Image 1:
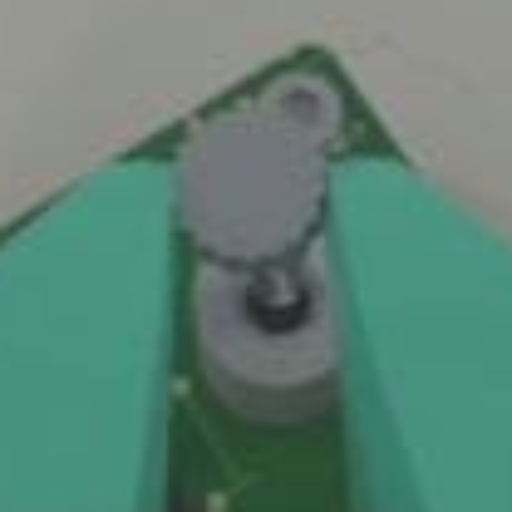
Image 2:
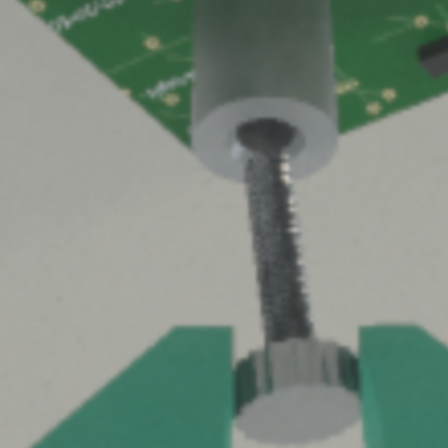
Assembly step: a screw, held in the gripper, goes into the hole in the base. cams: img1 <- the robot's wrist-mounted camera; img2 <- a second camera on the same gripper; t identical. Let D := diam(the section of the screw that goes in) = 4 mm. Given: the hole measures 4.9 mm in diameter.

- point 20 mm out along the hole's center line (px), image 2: (271, 358)
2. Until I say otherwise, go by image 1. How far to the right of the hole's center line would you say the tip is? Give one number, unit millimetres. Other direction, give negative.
0
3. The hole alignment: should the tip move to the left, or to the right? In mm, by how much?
0 mm
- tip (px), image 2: (266, 162)
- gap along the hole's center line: 1 mm
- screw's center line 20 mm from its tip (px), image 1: (251, 195)
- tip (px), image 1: (277, 279)
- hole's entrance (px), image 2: (265, 142)
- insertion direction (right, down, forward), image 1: [0.00, 0.48, 0.88]
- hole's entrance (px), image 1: (278, 297)
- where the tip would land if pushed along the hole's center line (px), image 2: (266, 149)
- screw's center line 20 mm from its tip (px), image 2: (295, 380)
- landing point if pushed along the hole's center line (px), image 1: (277, 284)
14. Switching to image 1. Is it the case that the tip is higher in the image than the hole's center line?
yes
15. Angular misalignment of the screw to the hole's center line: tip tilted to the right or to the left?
right
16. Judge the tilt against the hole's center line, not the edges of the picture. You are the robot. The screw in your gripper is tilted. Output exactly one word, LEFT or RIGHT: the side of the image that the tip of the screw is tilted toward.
RIGHT
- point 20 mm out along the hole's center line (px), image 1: (281, 218)
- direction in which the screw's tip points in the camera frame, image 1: [0.08, 0.48, 0.87]
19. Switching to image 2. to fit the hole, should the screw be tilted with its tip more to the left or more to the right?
right
